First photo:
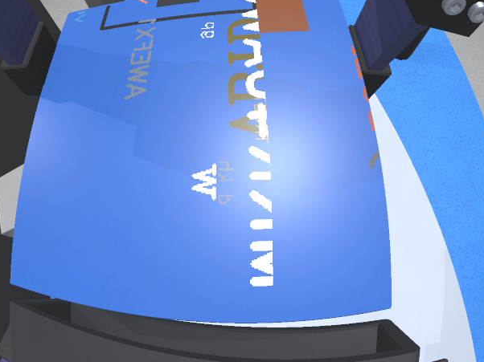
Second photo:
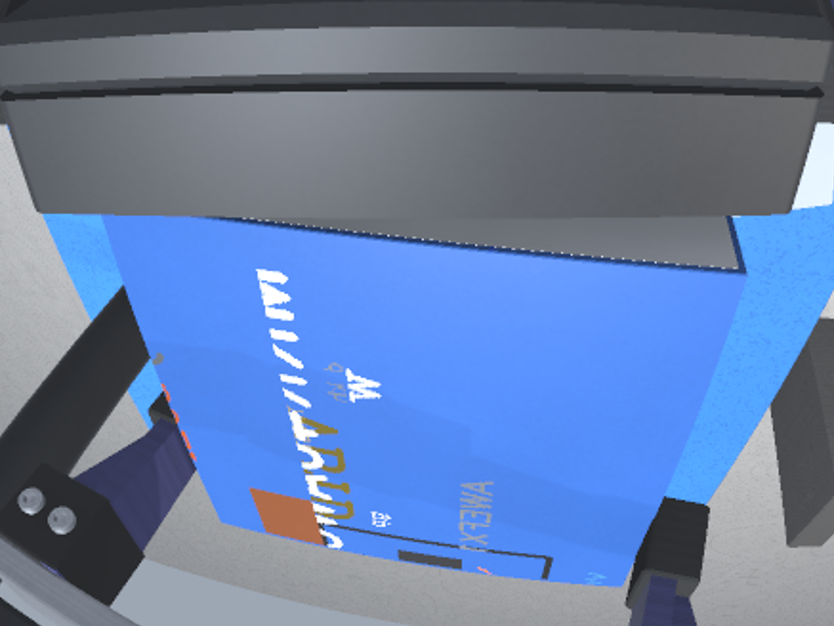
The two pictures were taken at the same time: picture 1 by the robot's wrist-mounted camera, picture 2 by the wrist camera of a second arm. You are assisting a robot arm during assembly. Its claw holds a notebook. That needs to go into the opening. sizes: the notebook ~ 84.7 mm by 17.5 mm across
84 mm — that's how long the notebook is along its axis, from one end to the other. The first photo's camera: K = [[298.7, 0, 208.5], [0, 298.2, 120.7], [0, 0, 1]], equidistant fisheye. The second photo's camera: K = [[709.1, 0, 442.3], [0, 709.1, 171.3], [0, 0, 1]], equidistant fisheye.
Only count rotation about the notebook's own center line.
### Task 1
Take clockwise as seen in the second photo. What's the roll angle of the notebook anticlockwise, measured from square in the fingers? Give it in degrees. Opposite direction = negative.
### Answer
+10
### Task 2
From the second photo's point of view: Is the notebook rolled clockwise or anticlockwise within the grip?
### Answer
anticlockwise
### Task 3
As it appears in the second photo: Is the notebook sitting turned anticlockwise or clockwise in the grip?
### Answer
anticlockwise
